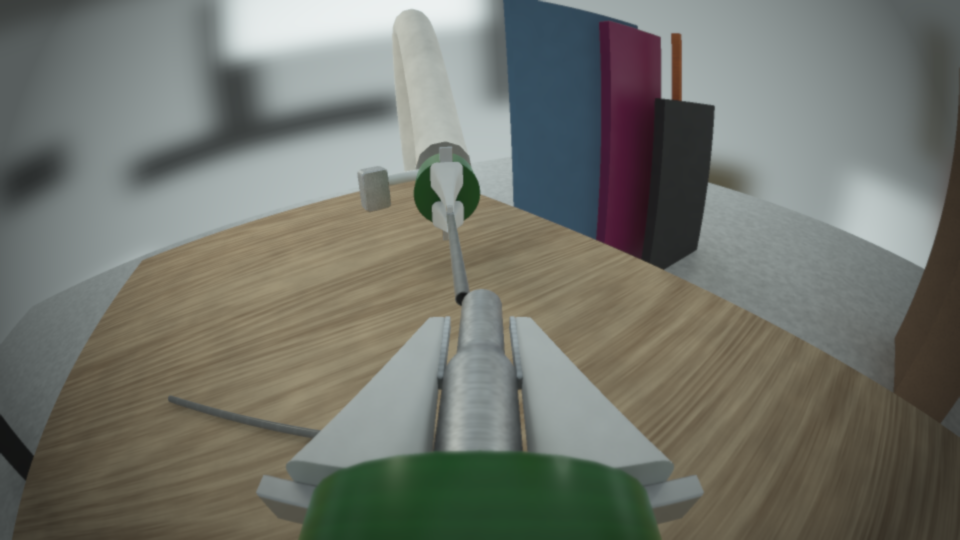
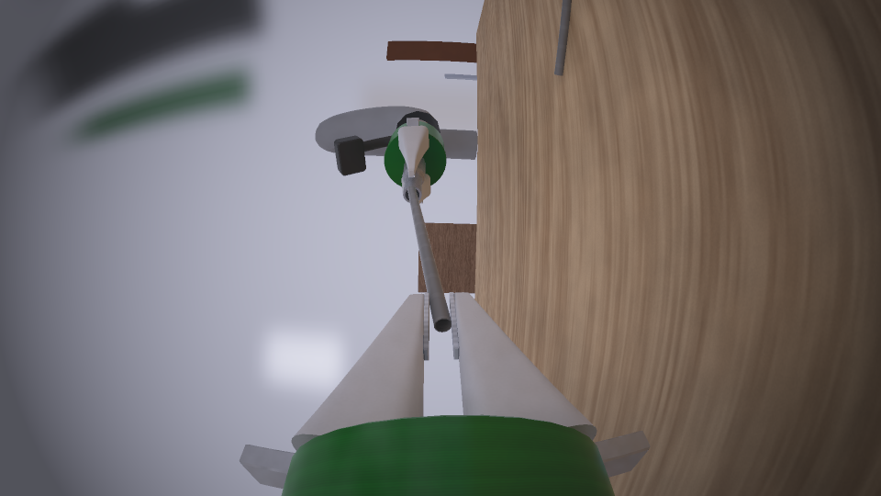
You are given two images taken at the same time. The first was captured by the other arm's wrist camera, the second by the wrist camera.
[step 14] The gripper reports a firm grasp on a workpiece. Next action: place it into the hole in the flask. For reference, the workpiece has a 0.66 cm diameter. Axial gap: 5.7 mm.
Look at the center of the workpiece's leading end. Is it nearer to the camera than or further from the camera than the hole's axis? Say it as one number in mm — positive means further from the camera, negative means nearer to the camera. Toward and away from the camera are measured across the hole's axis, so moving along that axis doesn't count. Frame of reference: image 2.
-7.5
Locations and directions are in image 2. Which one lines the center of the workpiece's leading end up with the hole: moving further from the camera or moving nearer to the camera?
Further
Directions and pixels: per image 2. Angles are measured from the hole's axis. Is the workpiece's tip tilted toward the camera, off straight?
No.
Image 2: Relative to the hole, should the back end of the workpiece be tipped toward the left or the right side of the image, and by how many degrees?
Toward the left side, 5.0 degrees
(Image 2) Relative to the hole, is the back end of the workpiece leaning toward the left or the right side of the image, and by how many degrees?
Toward the right side, 5.0 degrees
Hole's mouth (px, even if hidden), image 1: x=481, y=306
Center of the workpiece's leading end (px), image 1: x=463, y=298
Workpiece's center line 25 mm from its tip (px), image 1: x=459, y=276
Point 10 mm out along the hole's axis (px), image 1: x=482, y=293
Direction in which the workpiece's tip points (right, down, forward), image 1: [0.11, 0.35, -0.93]
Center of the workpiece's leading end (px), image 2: x=411, y=189
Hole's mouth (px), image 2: x=412, y=194
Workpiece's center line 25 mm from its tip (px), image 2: x=413, y=198
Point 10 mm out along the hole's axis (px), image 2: x=411, y=200
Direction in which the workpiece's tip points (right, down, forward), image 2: [-0.14, -0.44, 0.89]
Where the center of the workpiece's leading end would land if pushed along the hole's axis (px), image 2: x=411, y=186
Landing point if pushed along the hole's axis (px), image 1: x=462, y=306
